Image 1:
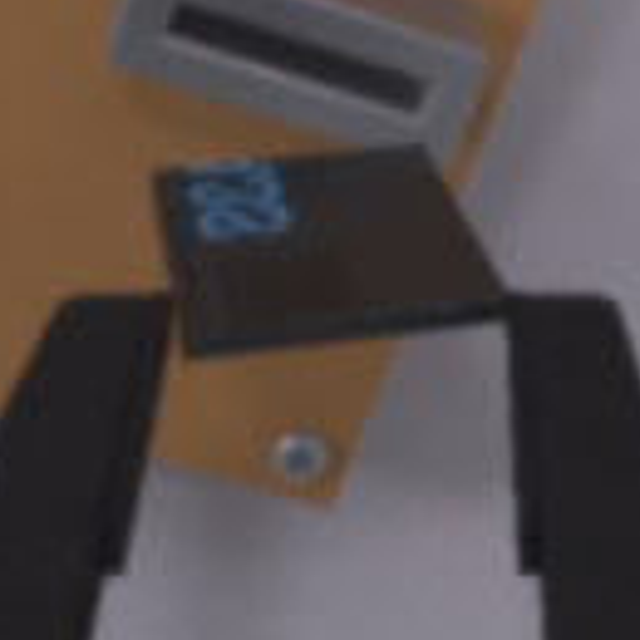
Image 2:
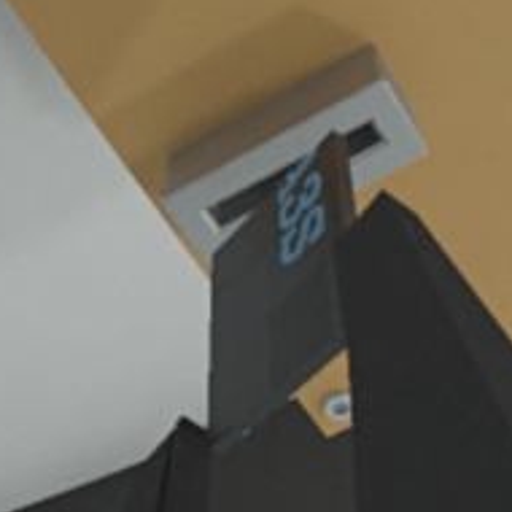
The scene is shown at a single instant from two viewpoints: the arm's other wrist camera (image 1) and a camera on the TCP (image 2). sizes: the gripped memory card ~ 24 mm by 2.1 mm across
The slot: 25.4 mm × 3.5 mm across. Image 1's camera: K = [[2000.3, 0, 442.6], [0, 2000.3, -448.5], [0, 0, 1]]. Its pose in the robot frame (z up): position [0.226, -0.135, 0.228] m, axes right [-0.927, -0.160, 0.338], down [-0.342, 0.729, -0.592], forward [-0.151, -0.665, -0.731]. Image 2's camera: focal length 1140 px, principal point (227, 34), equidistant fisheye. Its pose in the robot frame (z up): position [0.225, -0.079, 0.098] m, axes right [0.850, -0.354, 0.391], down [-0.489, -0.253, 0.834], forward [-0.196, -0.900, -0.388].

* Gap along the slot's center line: 12 mm
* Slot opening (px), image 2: (293, 178)
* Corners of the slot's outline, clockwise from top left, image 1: (176, 3), (432, 86), (418, 119), (163, 37)
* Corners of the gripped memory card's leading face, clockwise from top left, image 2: (332, 127), (346, 136), (224, 260), (211, 253)
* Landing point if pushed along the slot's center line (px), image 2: (274, 153)
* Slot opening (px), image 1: (299, 62)
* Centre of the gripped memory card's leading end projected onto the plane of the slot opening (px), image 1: (284, 105)
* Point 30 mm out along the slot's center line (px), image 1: (309, 223)
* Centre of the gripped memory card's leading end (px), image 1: (287, 167)
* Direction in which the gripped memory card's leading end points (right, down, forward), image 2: [0.01, -0.49, 0.87]
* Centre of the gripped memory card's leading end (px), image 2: (276, 197)
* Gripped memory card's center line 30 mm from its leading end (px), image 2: (284, 377)
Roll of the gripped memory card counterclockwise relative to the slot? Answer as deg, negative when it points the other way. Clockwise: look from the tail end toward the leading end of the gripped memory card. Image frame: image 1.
21.5
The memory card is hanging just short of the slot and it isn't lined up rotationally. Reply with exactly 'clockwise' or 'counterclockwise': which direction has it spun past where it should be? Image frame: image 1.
counterclockwise
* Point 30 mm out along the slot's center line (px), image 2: (302, 304)
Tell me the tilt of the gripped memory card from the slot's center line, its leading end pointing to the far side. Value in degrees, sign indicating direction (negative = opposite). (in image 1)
5.9
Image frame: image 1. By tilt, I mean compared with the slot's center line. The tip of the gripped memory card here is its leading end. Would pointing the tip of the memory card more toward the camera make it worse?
No
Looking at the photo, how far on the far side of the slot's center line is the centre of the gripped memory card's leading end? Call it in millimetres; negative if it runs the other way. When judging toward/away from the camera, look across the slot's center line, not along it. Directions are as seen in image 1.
4
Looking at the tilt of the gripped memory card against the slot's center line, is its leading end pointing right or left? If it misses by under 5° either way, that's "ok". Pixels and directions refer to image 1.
Left
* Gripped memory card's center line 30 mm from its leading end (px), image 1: (345, 316)
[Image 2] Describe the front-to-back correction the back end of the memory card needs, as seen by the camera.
Leaning toward the camera
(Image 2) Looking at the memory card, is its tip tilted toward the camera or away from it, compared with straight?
toward
